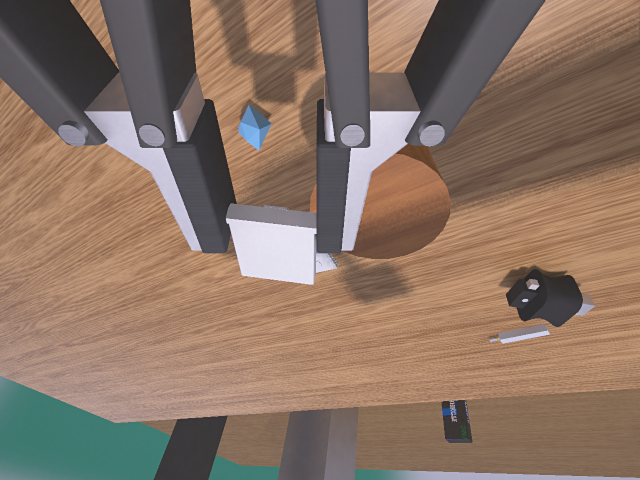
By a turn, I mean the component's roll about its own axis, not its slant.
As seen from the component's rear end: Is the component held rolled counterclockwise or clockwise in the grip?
clockwise
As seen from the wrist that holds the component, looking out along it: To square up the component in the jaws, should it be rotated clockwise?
no
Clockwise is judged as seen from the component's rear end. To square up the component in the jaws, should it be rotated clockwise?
no
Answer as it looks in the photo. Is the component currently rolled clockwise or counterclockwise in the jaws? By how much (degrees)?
clockwise, 9°
